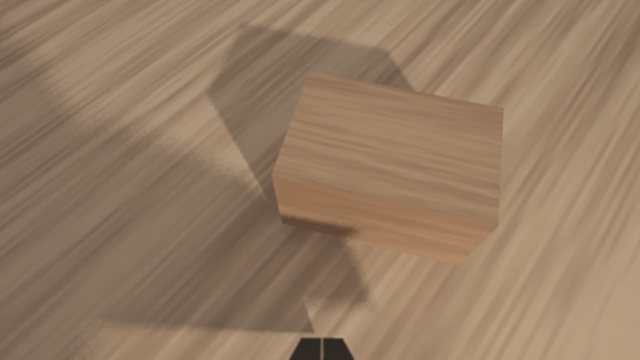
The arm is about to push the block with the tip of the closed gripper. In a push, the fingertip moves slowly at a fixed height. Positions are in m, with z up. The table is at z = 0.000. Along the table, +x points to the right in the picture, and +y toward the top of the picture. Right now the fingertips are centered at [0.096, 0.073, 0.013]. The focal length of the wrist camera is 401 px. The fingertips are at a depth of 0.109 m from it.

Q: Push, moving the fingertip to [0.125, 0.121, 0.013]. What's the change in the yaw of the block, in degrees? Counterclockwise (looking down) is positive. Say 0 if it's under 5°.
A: 24

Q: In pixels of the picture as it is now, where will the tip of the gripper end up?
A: [411, 194]

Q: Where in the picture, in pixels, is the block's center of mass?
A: [384, 169]
